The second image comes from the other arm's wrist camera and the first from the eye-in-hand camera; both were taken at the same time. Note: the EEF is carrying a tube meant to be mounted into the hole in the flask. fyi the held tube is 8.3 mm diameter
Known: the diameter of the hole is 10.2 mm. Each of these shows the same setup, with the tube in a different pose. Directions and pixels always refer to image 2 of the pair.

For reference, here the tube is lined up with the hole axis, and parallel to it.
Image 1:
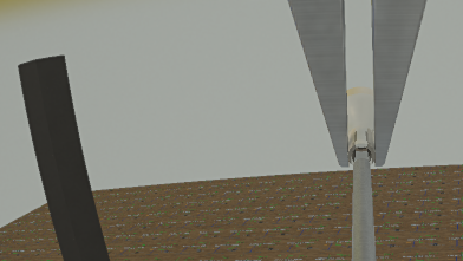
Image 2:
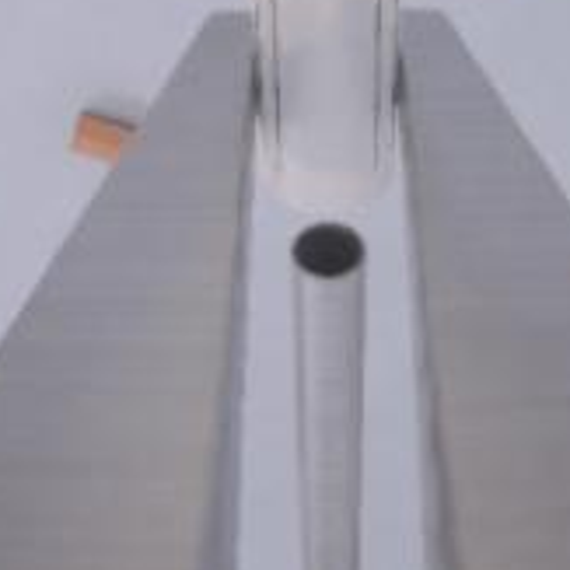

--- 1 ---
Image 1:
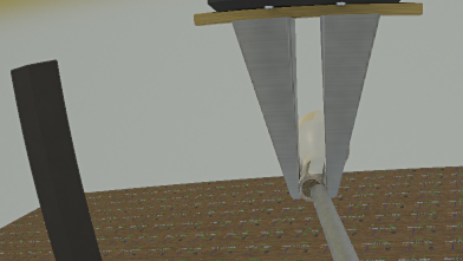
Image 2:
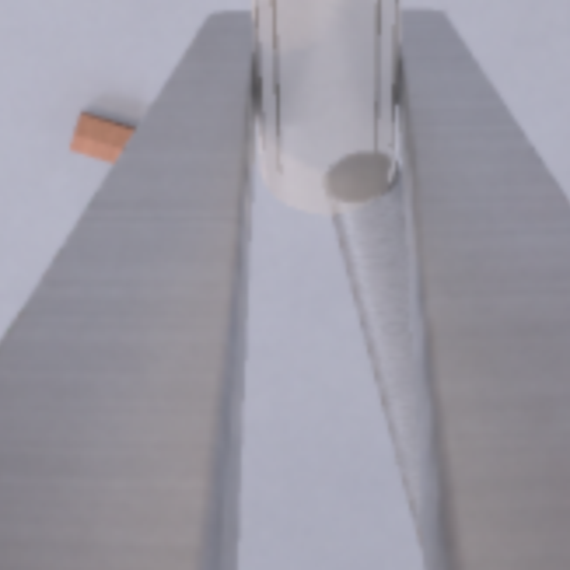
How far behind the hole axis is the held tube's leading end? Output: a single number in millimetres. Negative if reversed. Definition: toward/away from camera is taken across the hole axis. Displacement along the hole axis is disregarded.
+0.8

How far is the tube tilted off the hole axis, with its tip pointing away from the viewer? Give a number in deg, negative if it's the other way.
+6
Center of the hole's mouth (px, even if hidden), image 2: [327, 163]
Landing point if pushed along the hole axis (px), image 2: [362, 158]
